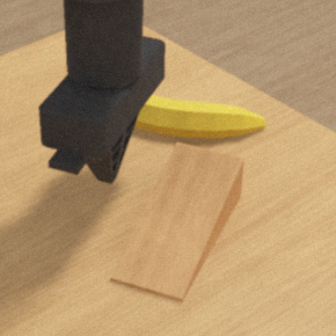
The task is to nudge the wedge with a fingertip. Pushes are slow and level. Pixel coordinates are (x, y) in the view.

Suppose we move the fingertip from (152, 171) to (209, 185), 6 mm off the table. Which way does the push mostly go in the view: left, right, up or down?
right

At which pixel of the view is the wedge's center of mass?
(187, 209)

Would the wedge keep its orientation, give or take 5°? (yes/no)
no
